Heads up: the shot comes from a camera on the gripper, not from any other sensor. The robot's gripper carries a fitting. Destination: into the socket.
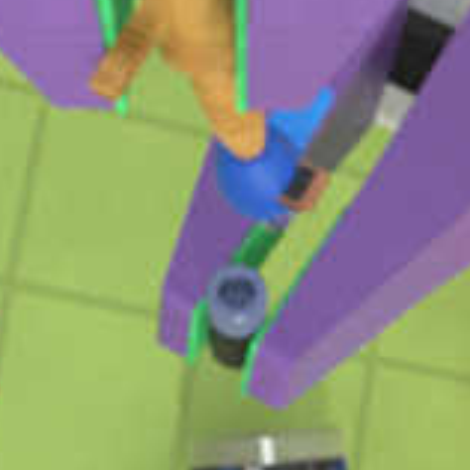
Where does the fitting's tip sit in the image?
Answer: (277, 215)
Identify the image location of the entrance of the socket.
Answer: (236, 291)
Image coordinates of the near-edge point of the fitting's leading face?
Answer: (276, 232)
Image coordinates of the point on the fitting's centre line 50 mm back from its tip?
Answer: (200, 28)
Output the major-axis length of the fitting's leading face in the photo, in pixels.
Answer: 35 px
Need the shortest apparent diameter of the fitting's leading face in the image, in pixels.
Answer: 31 px
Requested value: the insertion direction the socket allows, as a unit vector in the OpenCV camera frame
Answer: [-0.02, 0.39, 0.92]
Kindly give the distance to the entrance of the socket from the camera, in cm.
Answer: 19.5 cm
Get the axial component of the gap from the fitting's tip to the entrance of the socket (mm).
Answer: 15.6 mm
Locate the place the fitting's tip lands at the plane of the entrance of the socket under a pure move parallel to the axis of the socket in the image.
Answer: (274, 259)
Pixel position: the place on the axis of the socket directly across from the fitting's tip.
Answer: (236, 249)
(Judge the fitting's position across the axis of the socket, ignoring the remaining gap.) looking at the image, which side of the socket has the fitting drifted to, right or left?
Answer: right
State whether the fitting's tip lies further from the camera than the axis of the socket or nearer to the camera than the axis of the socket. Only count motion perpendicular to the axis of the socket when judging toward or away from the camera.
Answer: further
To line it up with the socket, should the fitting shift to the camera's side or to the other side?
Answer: the camera's side
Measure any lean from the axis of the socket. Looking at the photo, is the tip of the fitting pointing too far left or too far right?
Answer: It's pointing too far right.
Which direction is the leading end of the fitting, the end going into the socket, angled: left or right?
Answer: right
